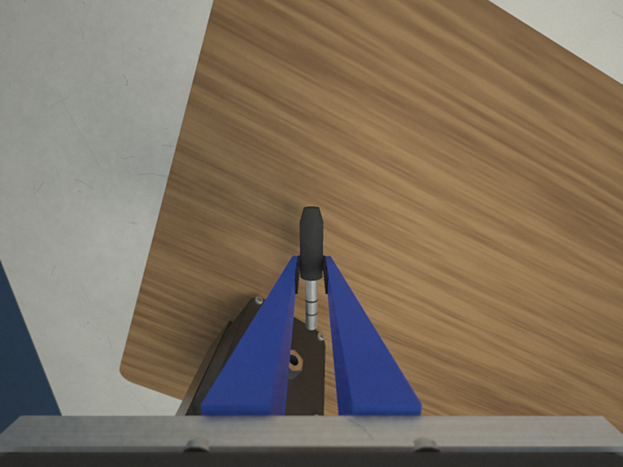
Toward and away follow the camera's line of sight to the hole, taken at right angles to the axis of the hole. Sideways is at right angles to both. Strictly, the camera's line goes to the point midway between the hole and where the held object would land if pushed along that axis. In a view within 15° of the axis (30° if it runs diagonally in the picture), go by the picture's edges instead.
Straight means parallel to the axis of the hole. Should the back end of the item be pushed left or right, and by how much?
Right, 36°
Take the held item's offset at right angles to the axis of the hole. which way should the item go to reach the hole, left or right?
right
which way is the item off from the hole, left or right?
left
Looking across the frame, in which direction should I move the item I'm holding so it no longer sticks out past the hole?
To the right.
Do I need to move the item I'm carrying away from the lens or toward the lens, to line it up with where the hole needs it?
I need to move it toward the lens.
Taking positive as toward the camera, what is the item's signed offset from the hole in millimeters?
-5.6 mm
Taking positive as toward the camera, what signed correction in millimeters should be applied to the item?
+5.6 mm
